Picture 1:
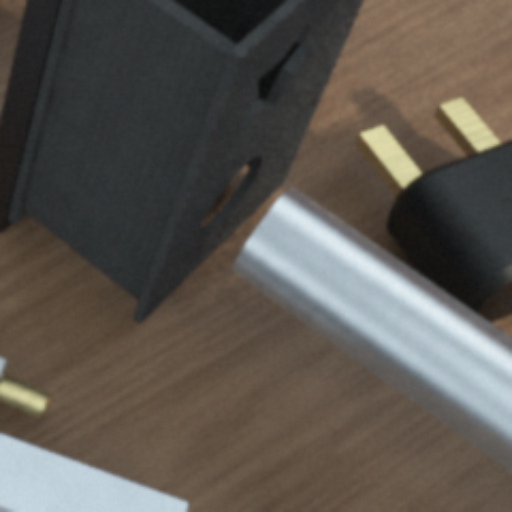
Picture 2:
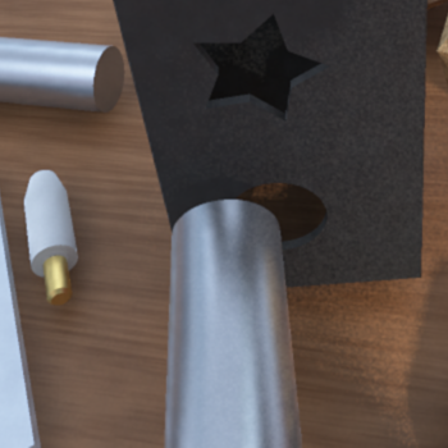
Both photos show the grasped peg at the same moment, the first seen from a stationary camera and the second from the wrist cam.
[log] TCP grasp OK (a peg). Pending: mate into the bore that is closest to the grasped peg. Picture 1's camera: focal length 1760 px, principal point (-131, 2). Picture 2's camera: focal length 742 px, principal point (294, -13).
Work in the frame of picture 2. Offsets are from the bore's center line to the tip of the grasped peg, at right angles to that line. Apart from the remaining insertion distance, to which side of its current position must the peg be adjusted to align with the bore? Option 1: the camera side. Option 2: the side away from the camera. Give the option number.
2
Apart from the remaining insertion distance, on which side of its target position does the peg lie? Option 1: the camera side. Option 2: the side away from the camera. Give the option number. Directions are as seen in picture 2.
1
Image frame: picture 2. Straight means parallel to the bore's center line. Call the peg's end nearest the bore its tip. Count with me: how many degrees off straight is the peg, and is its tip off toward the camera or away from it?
3 degrees, toward the camera.
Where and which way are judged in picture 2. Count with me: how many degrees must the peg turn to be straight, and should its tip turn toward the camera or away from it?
3 degrees, away from the camera.
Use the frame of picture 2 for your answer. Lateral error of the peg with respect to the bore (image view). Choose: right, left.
Left
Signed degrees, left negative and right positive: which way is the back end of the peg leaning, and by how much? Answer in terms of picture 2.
+5°
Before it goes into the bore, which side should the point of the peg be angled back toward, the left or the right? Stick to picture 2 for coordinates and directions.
It should be angled back toward the right.
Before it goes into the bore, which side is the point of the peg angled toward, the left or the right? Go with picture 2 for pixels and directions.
It's angled toward the left.
